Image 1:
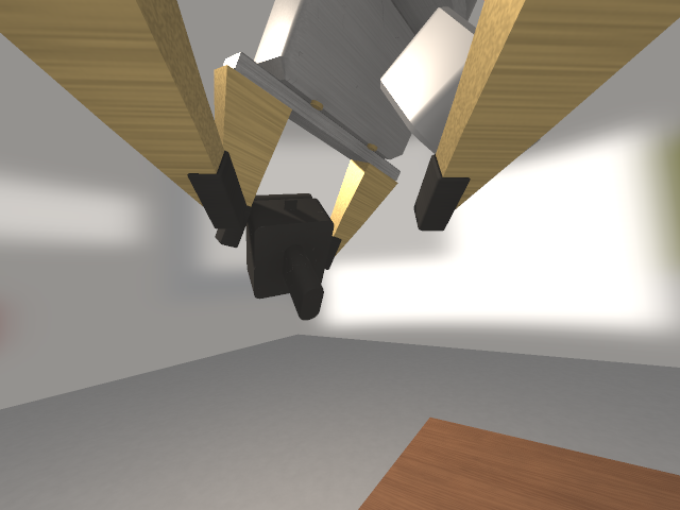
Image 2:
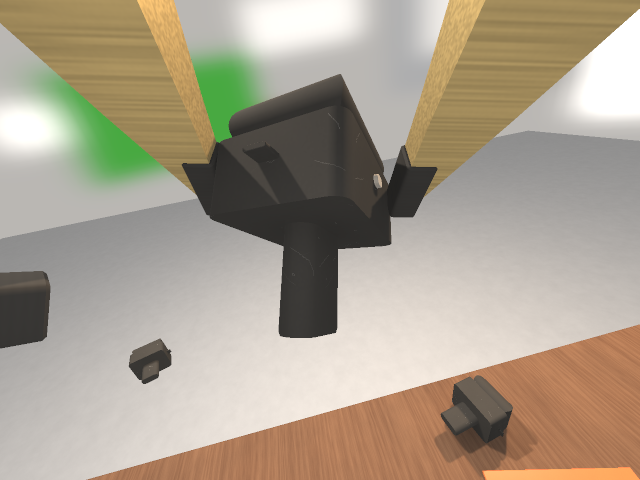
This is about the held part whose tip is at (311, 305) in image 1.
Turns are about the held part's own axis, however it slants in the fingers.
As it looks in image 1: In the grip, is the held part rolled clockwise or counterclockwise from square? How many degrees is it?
27 degrees counterclockwise

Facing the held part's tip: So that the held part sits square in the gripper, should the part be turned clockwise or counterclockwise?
Clockwise

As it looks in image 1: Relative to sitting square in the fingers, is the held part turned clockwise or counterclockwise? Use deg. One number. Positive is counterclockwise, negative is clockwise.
27

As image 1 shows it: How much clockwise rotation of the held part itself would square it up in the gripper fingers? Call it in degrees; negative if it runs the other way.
27
